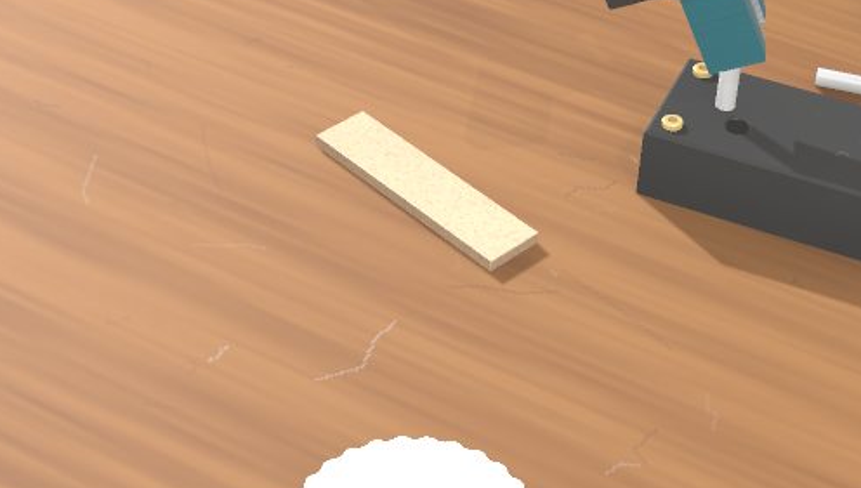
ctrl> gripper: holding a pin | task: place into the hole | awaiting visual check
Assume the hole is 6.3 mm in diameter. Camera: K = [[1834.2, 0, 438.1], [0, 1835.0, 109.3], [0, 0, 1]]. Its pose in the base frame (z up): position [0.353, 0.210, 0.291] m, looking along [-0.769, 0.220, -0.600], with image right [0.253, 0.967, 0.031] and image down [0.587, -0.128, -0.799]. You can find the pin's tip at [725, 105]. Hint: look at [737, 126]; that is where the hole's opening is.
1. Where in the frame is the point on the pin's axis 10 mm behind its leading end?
[730, 70]

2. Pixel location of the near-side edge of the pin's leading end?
[724, 110]

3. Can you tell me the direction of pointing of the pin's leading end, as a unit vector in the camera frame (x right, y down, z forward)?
[-0.05, 0.85, 0.53]

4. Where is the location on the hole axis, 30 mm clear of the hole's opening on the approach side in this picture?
[754, 25]

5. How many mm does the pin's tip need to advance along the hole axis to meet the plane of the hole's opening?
2.7 mm

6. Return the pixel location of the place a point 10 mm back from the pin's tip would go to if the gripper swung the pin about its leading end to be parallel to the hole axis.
[730, 72]

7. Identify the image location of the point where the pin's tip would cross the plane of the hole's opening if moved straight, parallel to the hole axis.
[723, 114]

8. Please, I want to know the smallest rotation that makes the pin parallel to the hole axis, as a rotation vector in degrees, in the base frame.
[2, 5, 0]

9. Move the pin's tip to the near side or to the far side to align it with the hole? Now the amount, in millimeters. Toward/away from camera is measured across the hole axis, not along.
near side, 4.0 mm

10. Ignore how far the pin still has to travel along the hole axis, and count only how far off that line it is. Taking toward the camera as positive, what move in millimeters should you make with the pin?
4.0 mm
